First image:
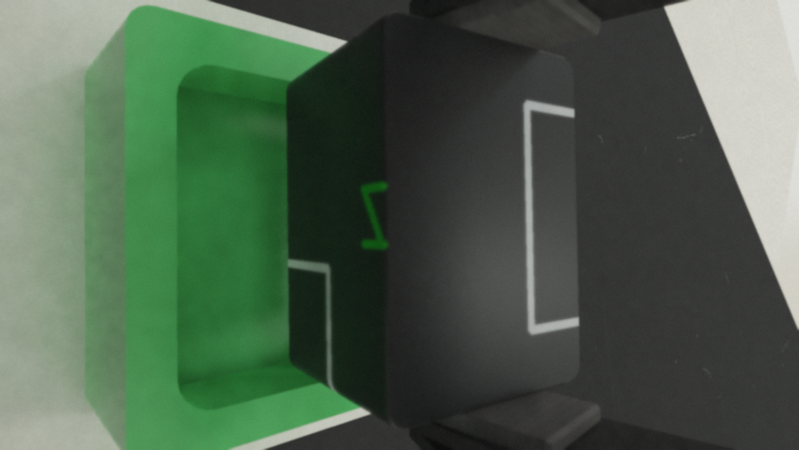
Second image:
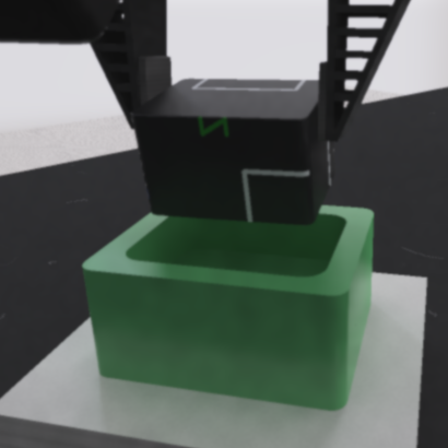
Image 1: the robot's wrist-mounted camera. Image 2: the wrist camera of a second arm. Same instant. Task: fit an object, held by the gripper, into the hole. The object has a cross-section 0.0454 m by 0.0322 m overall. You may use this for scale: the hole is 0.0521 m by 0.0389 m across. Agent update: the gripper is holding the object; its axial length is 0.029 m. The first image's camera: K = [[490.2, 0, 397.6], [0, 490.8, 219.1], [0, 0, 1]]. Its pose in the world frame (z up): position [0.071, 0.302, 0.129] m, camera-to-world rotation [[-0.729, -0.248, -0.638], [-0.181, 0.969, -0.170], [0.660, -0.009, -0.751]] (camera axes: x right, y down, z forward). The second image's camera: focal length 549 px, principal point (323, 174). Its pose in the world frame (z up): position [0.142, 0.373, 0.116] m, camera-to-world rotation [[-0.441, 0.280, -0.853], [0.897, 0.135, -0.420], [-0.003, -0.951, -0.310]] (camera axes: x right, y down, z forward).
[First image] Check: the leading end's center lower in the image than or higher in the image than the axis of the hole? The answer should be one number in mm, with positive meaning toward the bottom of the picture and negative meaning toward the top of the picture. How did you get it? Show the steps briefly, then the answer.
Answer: Leading end at (376, 222), hole at (296, 235)
Gap along the axis ≈ 8.4 mm
Pushed straight in, it lands at (348, 222)
Its miss has a component of 12.6 px toward the top of the picture
Scale that way ≈ 5.64 px/mm
Offset = 12.6 / 5.64 = 2.2 mm
Final answer: -2.2
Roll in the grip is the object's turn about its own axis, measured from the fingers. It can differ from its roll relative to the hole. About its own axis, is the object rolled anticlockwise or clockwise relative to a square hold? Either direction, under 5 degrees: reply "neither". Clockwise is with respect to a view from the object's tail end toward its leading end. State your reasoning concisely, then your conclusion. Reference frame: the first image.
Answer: Across its leading end, its midline runs from (374, 91) to (378, 355)
Square in the fingers, that would run from (375, 91) to (378, 355)
So it's rolled about 0°
Final answer: neither
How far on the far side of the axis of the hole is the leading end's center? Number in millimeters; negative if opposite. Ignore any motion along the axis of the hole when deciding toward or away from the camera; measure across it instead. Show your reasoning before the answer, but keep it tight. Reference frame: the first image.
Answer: The first image: leading end at (376, 222), hole at (296, 235)
The second image: leading end at (248, 192), hole at (243, 235)
Let g be the gap along the axis, d the offset away from the first image's camera, and s the offset downward in the first image
s ≈ -2.2 mm
In the first image it looks 13.4 mm out along the axis: 0.49 g + 0.87 d + 0.02 s = 13.4
In the second image it looks 12.1 mm out along the axis: 0.91 g + 0.38 d - 0.15 s = 12.1
Solving: g = 8.5 mm, d = 10.7 mm
Final answer: 10.7
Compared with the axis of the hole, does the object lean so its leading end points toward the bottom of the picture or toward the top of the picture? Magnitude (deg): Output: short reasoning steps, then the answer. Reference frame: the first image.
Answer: Leading end at (376, 222)
20 mm back along its center line: (451, 220)
If it were straight, that would be at (465, 222)
The difference has a component of 1.8 px toward the top of the picture
At about 7.17 px/mm, that's 1.8 / 7.17 = 0.3 mm
Its tail end leans asin(0.3 / 20) = 1° that way, so its leading end points toward the bottom of the picture
Final answer: 1 degree down
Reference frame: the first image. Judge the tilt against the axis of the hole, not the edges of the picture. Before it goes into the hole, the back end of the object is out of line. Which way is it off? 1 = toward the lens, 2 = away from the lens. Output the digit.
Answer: 1
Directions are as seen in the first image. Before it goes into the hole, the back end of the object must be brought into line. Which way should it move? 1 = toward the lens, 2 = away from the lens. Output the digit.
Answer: 2
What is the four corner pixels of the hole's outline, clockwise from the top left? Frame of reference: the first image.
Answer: (176, 57), (383, 100), (385, 366), (177, 419)
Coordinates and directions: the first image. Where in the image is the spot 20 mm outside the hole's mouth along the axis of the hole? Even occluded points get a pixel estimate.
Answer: (368, 237)
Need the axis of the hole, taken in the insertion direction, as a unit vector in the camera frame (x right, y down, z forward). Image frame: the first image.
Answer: [-0.66, 0.01, 0.75]
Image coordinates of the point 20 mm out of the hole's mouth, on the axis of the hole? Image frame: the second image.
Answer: (239, 164)
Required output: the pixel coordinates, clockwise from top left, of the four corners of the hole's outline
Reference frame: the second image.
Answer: (116, 258), (185, 202), (349, 215), (322, 279)
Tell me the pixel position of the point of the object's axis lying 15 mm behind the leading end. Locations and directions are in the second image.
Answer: (242, 143)
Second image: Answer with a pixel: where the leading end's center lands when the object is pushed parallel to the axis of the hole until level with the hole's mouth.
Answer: (249, 219)
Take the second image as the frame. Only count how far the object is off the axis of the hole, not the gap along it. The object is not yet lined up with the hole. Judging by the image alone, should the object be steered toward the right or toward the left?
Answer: Toward the left
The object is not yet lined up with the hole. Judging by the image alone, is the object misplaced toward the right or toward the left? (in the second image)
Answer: Toward the right
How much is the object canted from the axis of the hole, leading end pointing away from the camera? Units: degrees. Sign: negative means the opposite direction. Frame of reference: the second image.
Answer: 7
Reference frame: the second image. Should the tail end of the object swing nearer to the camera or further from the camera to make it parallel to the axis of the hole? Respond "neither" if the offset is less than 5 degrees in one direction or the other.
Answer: Further
